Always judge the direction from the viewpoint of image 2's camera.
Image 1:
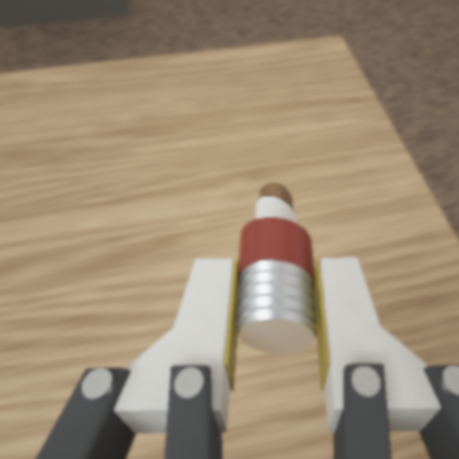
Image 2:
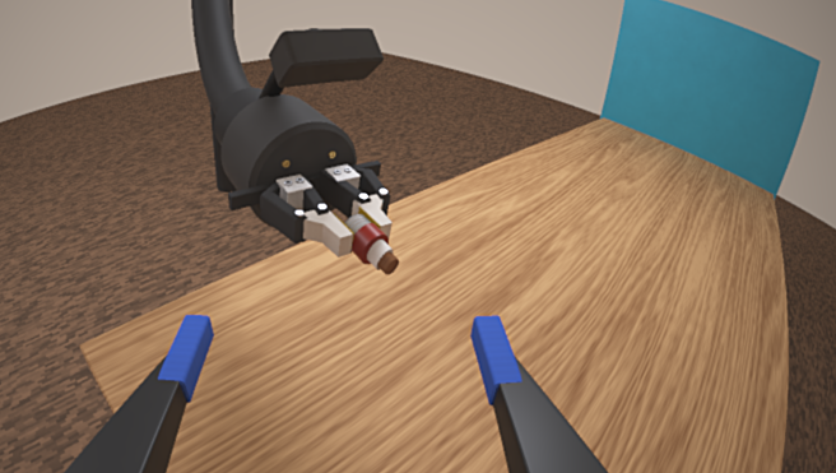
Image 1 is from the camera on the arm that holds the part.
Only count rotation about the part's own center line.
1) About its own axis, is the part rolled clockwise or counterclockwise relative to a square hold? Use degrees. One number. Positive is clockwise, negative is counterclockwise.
30
